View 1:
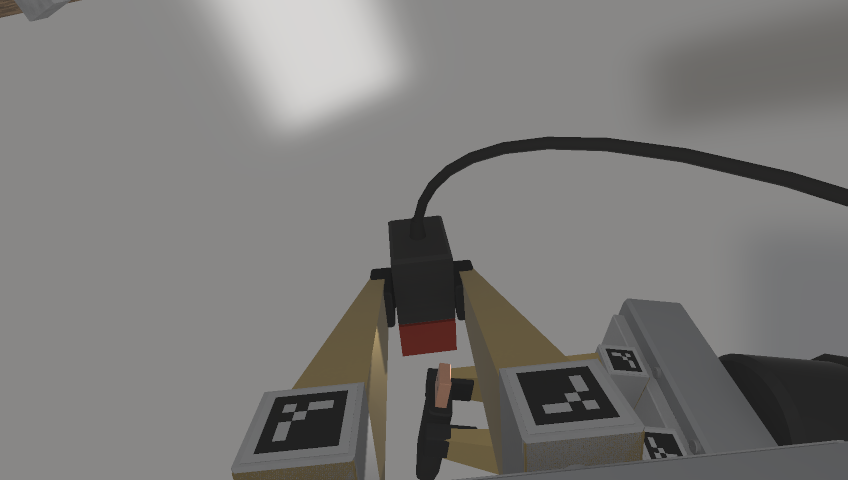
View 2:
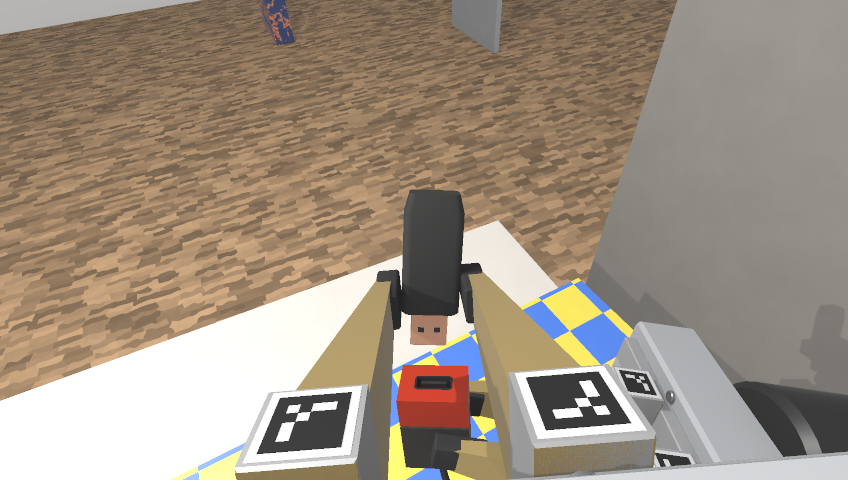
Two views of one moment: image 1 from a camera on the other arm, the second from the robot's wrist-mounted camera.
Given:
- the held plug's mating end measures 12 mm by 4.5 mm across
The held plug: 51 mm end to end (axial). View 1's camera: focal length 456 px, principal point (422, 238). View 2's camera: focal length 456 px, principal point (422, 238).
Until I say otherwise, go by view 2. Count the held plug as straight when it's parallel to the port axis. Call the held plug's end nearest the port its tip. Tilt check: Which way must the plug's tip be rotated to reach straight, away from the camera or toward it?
The tip must be rotated 12° away from the camera.
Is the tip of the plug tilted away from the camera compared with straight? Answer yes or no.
no
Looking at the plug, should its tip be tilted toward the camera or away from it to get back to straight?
away
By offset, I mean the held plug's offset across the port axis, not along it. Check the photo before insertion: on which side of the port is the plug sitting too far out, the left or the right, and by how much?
The left, 0.7 mm
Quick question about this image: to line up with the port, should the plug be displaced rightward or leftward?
It should be displaced rightward.
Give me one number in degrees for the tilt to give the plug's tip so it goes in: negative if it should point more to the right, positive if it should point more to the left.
-7°
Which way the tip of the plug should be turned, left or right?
It should be turned to the right.
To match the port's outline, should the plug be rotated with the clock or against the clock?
with
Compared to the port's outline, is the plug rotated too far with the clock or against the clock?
against
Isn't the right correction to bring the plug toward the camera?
No
